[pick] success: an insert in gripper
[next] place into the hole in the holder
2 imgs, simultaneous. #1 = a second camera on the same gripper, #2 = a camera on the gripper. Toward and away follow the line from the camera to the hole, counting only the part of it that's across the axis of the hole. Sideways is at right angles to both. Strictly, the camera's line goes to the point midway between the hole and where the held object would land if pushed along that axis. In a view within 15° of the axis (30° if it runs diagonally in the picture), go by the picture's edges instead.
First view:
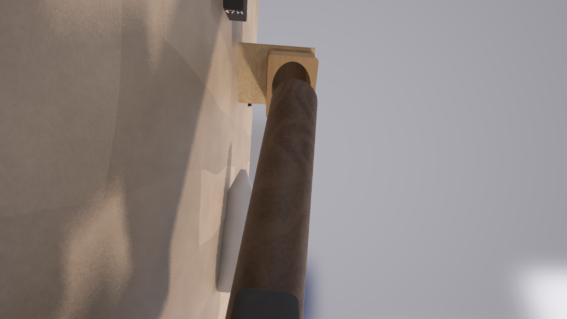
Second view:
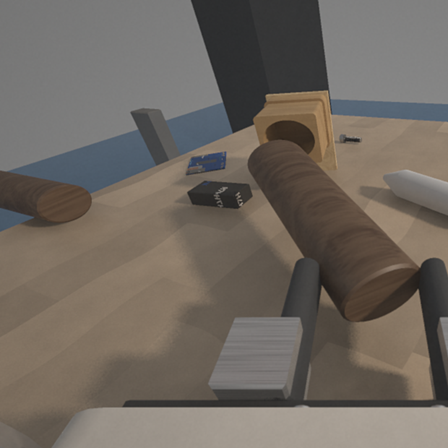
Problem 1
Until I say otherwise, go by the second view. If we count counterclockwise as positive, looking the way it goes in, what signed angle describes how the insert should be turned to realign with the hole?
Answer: 3°

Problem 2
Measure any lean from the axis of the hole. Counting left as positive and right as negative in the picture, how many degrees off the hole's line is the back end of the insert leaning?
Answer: -25°
